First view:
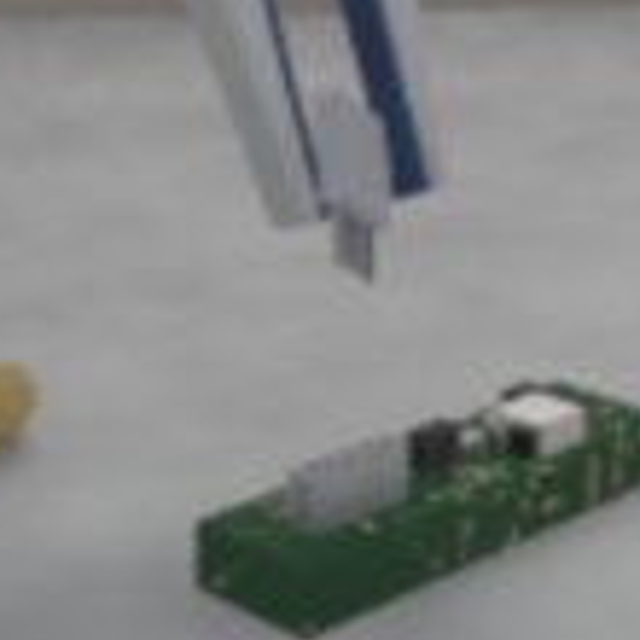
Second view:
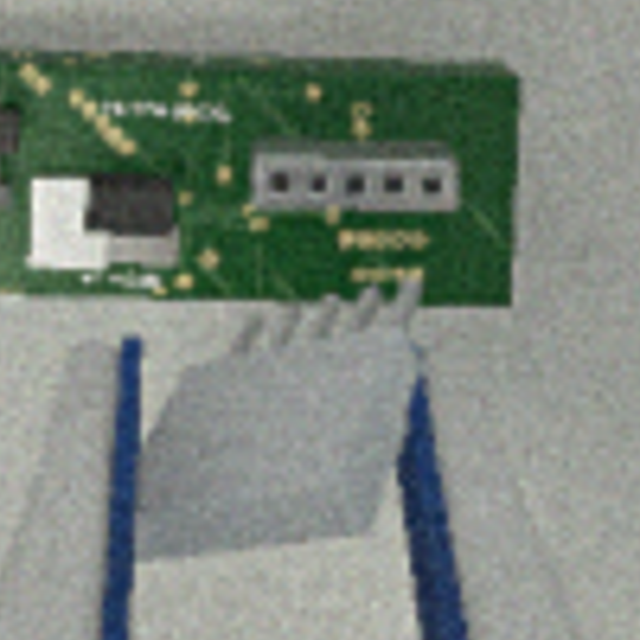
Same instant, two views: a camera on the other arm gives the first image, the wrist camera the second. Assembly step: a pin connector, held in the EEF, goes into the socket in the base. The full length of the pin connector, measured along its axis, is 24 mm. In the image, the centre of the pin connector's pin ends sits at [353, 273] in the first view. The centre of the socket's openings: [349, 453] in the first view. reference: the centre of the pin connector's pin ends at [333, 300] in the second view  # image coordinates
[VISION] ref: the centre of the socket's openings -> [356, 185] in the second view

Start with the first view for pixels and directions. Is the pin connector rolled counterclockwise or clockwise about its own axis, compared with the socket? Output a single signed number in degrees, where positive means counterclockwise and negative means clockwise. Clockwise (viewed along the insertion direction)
26

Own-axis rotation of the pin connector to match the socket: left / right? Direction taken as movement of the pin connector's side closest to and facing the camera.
Left

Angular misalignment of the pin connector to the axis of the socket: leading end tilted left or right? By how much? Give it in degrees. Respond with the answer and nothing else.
0°

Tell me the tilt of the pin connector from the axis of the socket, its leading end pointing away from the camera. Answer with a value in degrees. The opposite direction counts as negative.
-30

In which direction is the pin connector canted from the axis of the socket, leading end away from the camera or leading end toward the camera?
Toward

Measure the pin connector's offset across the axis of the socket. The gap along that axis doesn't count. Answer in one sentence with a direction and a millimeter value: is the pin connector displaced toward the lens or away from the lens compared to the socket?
It is displaced 5.2 mm away from the lens.

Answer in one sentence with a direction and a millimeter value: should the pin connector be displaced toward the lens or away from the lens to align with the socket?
It should be displaced 5.2 mm toward the lens.

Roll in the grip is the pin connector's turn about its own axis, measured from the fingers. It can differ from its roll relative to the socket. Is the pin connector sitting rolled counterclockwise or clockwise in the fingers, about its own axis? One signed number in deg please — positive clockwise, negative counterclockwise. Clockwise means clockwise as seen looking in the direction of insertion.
-31
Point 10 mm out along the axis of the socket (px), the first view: [349, 386]
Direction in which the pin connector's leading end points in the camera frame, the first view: [0.03, 0.96, -0.26]
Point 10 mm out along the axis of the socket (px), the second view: [368, 212]
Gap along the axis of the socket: 25.0 mm
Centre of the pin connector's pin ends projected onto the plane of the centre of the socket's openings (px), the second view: [310, 219]
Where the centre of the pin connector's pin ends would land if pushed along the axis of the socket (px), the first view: [354, 439]

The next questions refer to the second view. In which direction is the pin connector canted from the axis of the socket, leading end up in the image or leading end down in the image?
Up
